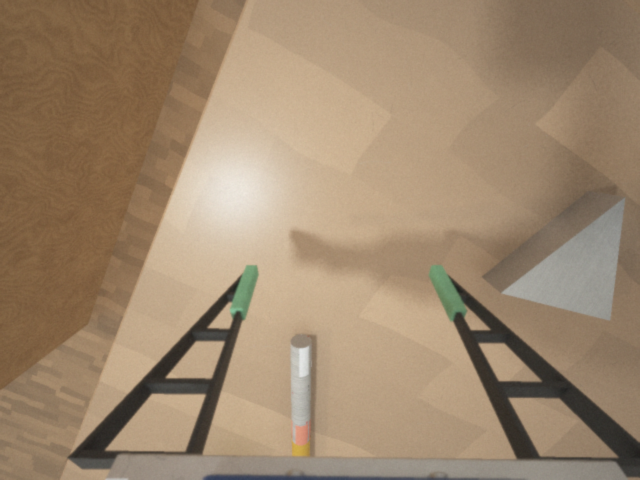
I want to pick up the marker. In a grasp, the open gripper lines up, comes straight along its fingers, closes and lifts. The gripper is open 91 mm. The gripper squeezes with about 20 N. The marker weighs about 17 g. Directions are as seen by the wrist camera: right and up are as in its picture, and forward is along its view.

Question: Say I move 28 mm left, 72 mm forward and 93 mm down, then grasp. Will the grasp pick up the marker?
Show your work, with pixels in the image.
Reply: Open fingertips: (243, 377) and (358, 378)
Their height above the table: 9 mm
Way in: clear.
The fingers overlap it by 8 mm from their tips.
Width at the pads: 15 mm
Once gripped, the pads press on it about 5° from head-on.
Weight: about 17 g
Center of mass: (301, 410)
The pads can hold that.
Answer: Yes.
